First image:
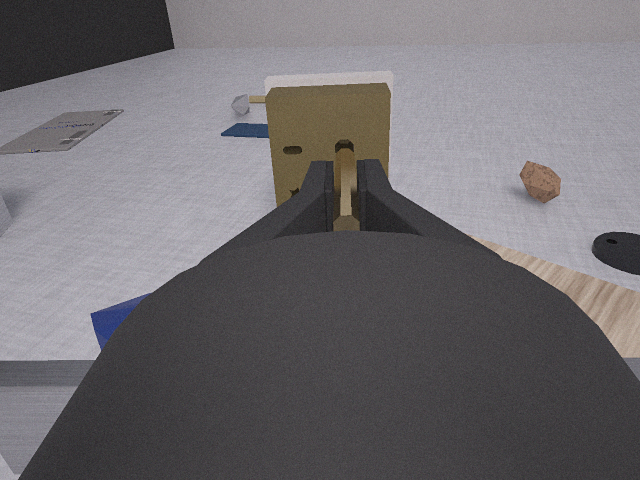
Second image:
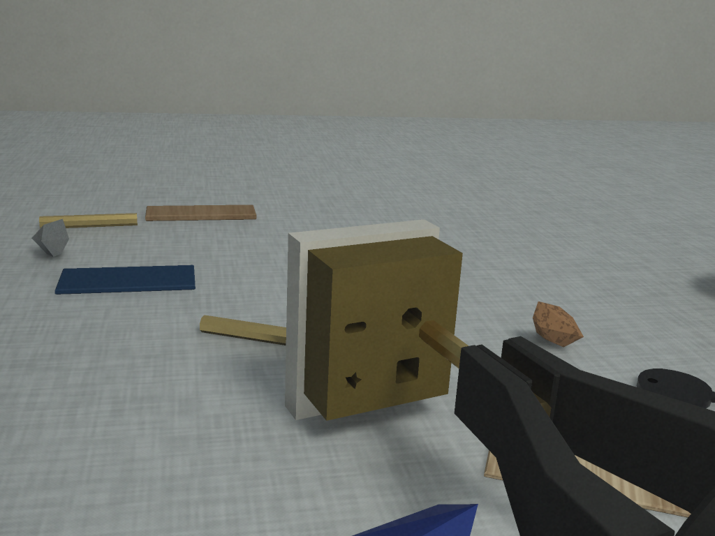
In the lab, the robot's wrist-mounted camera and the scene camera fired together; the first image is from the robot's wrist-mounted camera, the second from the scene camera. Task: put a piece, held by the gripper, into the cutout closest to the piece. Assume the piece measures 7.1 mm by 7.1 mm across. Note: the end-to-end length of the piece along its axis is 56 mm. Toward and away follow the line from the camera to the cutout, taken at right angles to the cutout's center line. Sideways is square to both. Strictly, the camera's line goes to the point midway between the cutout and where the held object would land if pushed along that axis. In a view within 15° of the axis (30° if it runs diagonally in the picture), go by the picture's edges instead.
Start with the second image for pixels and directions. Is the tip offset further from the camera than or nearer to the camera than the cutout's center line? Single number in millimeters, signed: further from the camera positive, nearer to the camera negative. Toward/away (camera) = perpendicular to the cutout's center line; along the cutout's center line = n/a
+0.2
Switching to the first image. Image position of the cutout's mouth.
(344, 148)
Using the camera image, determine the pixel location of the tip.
(345, 157)
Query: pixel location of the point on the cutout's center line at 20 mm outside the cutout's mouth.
(344, 166)
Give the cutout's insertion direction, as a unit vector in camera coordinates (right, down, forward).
[0.04, -0.51, 0.86]
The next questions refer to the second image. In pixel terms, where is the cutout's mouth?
(411, 318)
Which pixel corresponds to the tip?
(428, 330)
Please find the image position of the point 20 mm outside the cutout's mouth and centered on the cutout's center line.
(444, 343)
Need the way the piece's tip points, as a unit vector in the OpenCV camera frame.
[-0.45, -0.33, 0.83]
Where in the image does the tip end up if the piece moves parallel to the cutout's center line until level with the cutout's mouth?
(412, 318)
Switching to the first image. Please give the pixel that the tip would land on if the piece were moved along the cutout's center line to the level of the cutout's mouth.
(344, 148)
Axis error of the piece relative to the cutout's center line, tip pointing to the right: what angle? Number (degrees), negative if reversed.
0
